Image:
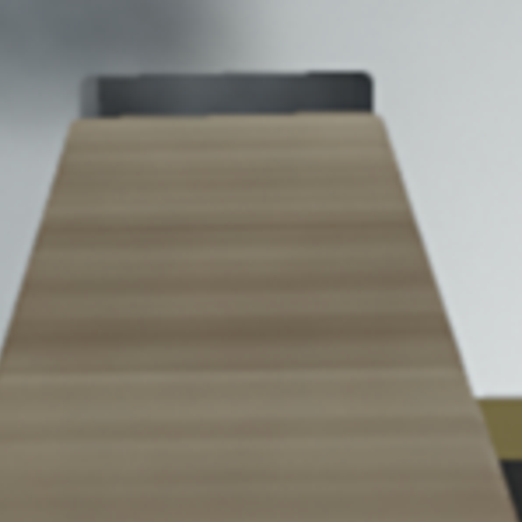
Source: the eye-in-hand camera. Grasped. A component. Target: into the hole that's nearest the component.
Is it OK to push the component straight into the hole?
Yes. It's lined up and straight, so guide it straight in.
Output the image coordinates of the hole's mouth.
(226, 172)
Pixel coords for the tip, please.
(227, 221)
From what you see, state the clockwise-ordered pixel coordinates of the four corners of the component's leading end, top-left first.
(67, 119), (385, 112), (382, 320), (73, 325)
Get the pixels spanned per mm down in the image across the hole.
12.0
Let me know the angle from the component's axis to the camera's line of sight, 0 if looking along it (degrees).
11.4 deg
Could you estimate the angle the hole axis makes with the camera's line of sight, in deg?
10.3 deg
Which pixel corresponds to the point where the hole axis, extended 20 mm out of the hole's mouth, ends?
(227, 219)
